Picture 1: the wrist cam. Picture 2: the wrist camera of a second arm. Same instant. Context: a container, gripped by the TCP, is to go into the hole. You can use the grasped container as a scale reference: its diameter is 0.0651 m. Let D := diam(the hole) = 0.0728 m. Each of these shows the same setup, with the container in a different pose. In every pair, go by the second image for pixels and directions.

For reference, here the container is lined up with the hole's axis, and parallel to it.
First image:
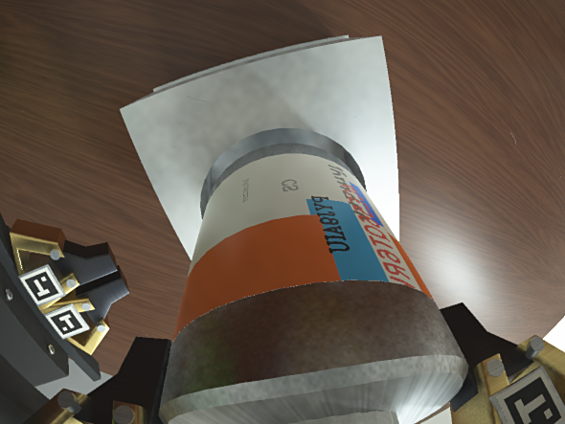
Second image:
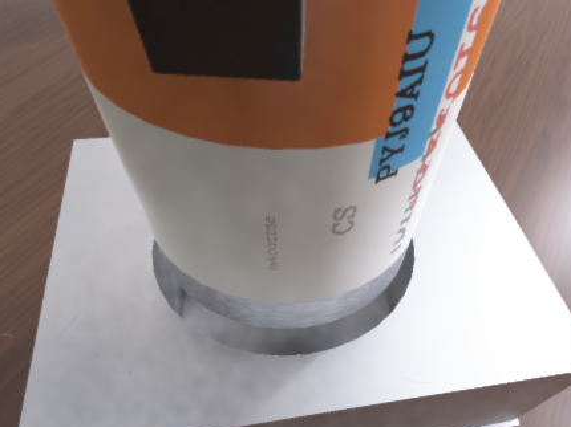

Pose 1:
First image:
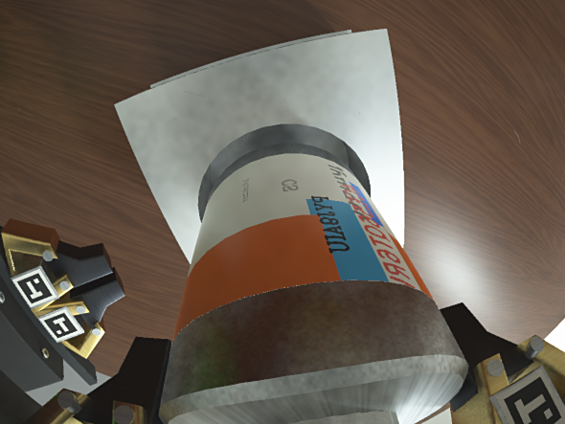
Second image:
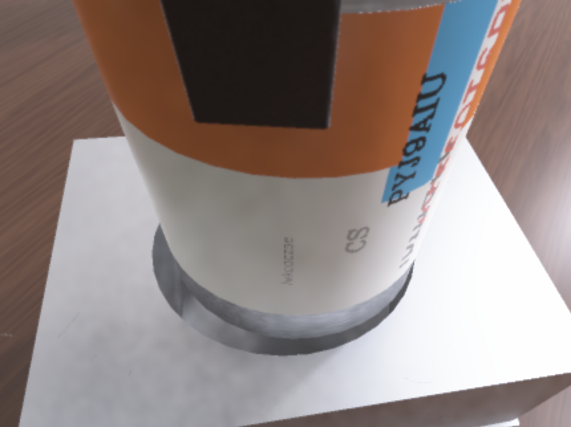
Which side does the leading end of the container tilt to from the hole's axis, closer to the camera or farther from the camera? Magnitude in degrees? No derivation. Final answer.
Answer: 0.0 deg
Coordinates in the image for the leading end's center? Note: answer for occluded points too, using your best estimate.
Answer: [295, 239]
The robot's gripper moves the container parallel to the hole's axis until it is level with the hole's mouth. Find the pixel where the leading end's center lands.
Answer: [295, 240]

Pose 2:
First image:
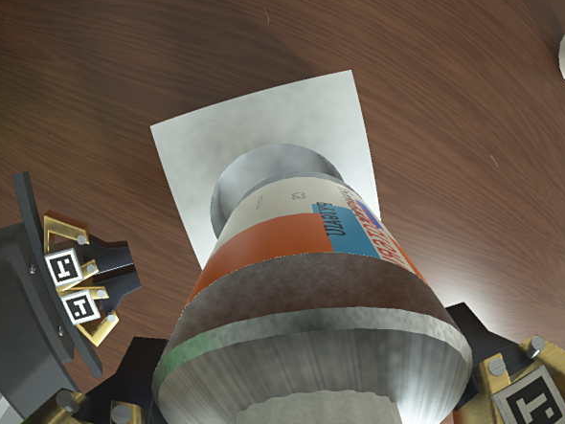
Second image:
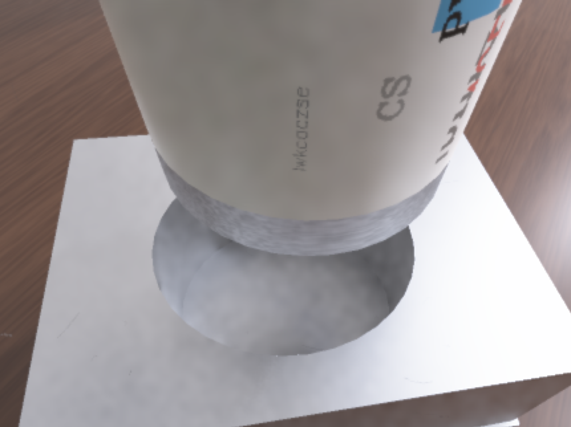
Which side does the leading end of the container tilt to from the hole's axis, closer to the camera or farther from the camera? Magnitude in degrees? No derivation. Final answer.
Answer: 4.7 deg farther
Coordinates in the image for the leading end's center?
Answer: [304, 147]
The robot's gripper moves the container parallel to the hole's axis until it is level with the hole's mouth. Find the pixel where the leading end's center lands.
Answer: [302, 222]

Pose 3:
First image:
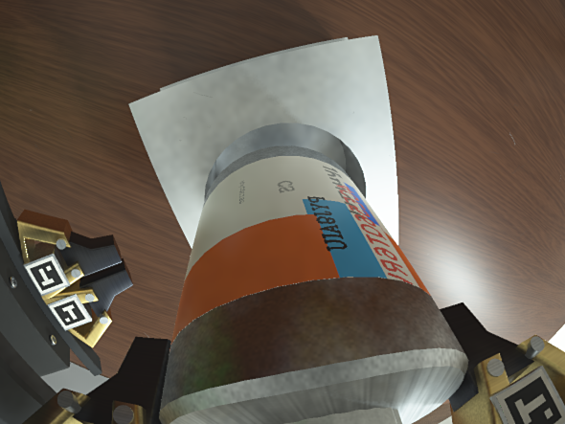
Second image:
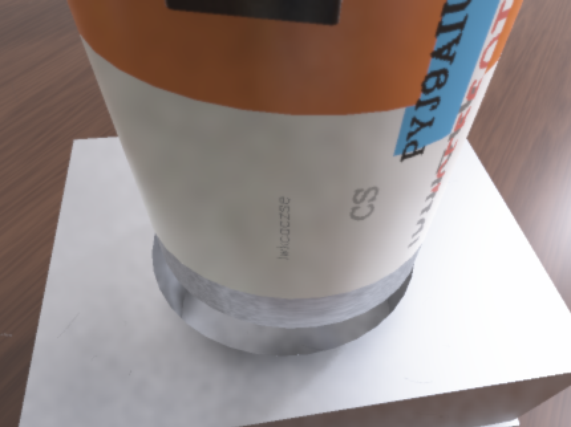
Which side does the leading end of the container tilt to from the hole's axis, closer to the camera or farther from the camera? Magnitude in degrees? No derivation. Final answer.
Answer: 2.0 deg closer
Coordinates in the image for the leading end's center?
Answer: [292, 224]
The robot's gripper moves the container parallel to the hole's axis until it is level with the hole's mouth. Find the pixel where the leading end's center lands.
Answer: [292, 247]

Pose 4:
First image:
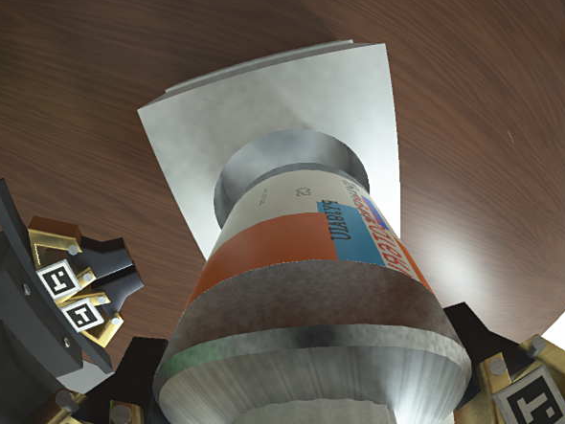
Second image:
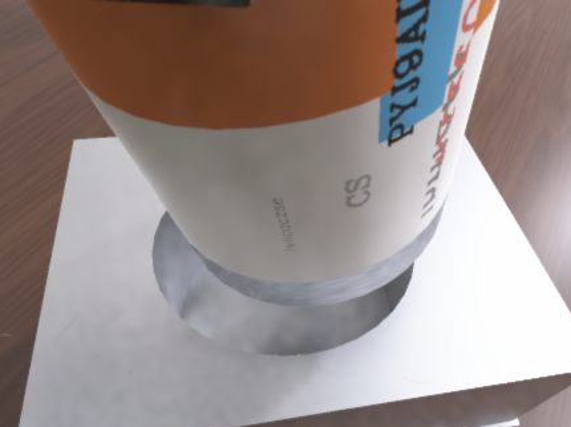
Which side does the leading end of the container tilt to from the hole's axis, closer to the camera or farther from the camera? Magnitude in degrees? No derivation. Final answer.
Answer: 6.0 deg farther
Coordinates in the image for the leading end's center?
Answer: [312, 197]
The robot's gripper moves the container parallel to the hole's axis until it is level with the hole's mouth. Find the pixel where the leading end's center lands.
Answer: [310, 232]
